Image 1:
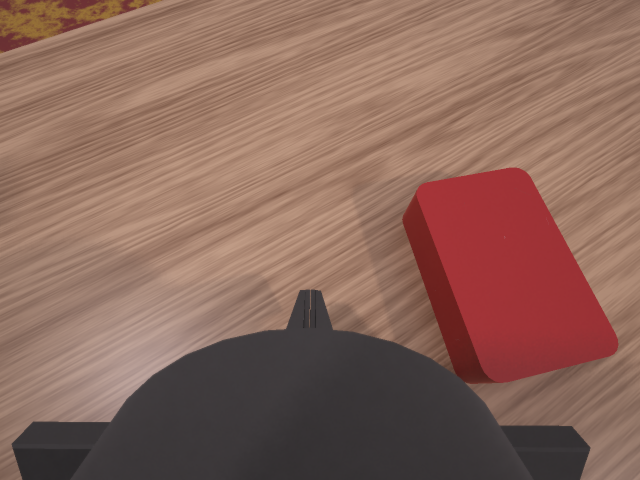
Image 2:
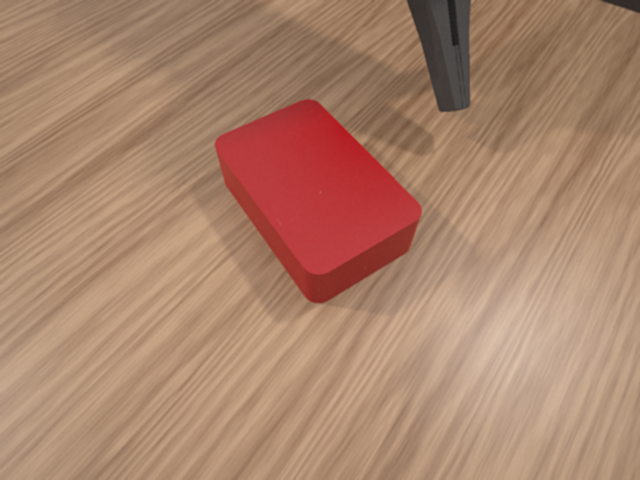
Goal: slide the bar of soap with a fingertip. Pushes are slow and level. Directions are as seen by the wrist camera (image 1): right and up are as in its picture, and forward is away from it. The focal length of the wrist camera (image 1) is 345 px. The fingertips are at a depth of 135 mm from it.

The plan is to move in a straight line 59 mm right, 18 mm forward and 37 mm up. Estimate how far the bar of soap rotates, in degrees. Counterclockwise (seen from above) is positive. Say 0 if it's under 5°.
-16

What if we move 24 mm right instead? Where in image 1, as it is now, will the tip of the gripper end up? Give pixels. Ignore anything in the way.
(372, 306)
